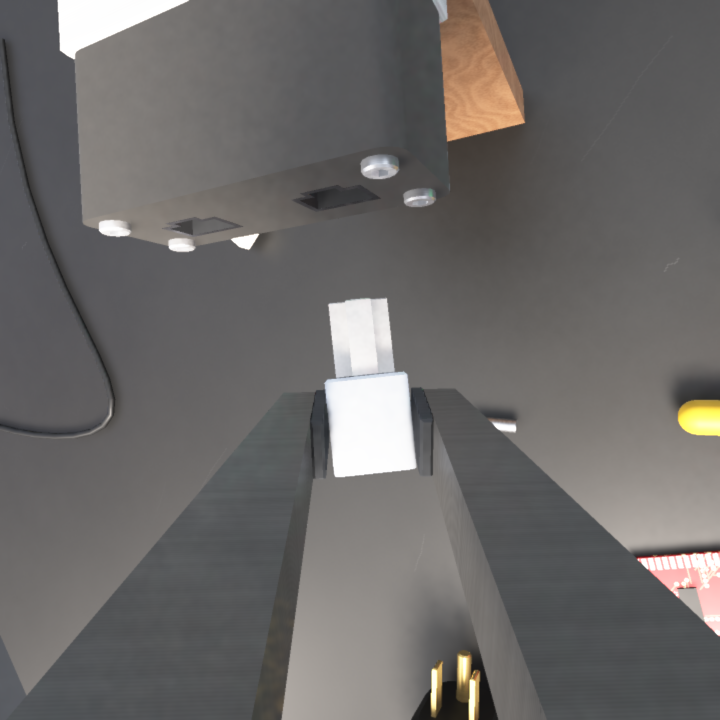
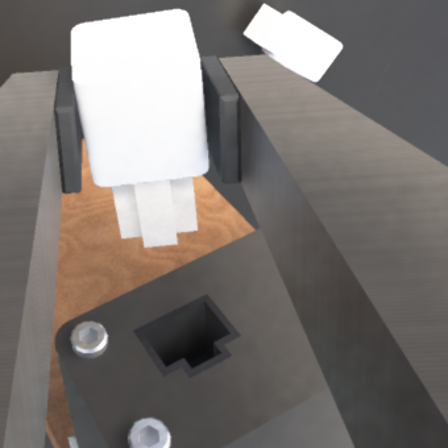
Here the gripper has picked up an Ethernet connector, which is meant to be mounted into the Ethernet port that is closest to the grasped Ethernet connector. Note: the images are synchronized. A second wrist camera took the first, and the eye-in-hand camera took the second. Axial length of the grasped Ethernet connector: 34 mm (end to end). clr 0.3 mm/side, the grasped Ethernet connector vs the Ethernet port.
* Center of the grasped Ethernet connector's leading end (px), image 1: (357, 302)
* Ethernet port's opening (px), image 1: (336, 199)
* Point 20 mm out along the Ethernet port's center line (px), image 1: (342, 303)
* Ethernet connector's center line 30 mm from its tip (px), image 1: (373, 449)
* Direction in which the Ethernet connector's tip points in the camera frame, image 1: [-0.10, -0.99, 0.03]
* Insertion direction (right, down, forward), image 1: [-0.06, -1.00, 0.02]
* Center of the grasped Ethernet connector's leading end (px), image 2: (157, 219)
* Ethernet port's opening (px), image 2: (186, 333)
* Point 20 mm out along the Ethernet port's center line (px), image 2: (182, 251)
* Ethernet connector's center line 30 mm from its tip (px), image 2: (135, 66)
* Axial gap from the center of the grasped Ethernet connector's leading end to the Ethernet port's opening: 19.1 mm
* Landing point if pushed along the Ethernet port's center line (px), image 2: (163, 296)
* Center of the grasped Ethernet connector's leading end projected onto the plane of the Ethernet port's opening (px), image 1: (352, 209)
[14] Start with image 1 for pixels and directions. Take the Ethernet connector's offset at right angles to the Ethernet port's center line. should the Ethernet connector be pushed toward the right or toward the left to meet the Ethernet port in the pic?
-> toward the left
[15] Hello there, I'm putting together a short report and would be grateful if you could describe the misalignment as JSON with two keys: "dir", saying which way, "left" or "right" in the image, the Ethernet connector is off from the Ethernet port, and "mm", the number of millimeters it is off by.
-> {"dir": "right", "mm": 2.9}
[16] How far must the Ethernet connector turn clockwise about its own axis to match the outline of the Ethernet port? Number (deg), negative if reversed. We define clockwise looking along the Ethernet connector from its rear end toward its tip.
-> -26
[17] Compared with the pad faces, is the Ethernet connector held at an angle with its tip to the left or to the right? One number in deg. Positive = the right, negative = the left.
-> -5
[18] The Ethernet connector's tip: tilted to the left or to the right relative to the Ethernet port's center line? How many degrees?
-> Left, 3 degrees
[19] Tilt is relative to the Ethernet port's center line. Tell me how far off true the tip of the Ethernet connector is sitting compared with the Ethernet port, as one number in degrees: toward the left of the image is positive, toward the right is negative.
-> 3°
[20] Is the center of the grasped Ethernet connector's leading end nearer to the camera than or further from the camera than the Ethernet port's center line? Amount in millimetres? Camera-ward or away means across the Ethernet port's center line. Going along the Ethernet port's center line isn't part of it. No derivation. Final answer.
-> Further, 7.5 mm
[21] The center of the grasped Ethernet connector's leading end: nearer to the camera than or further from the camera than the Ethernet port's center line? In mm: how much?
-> Further, 7.5 mm
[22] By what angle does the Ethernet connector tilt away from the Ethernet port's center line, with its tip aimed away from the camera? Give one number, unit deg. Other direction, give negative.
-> +1
